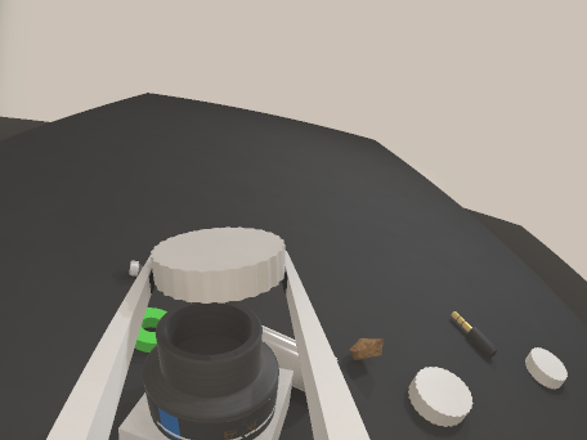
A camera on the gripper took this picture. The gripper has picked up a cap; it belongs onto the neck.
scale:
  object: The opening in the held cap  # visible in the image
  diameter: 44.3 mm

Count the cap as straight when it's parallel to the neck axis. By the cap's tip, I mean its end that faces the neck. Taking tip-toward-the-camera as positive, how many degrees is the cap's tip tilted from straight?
6.2 degrees

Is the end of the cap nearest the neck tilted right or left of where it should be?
right

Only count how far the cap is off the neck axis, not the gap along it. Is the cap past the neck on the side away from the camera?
Yes

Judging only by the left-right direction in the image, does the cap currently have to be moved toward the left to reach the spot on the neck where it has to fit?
Yes

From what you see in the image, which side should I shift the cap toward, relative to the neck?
The left
